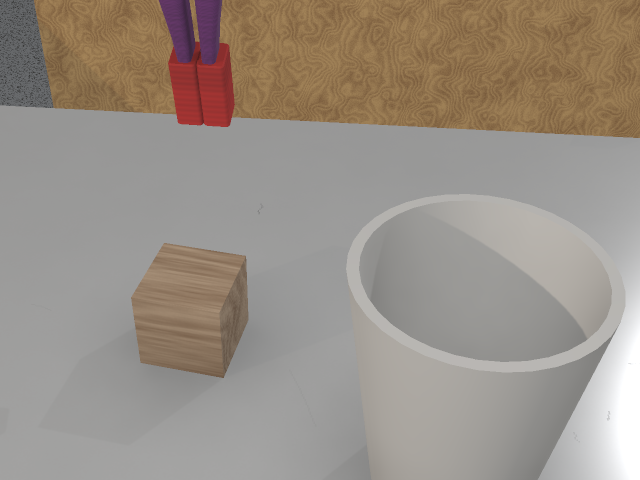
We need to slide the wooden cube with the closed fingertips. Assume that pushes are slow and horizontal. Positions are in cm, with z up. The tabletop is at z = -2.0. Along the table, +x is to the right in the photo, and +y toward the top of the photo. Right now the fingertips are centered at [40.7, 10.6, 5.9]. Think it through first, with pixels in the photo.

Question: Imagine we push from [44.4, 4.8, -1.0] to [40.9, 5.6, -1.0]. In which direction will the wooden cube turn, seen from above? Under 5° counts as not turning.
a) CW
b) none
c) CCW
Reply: Center of mass: [193, 309]
Path: [304, 365] to [207, 347]
Looking along the push, its line passes 1.2 cm left of the center of mass.
Pushing on the left turns it clockwise.
Answer: a
